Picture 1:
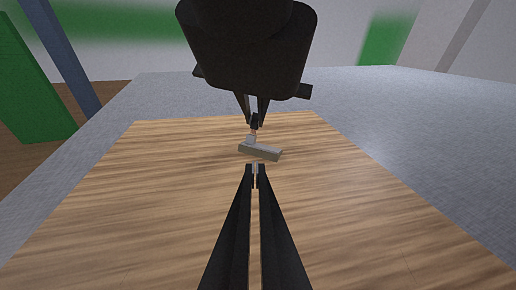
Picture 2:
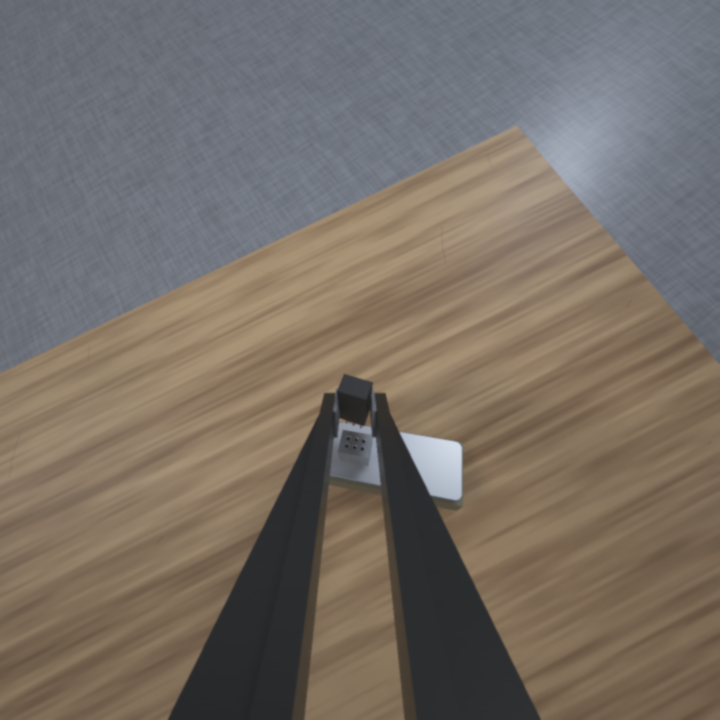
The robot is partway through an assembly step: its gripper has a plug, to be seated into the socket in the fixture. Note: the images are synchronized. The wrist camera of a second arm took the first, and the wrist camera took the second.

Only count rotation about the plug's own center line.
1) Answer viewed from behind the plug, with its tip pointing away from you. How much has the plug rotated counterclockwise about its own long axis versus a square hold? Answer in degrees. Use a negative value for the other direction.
-19
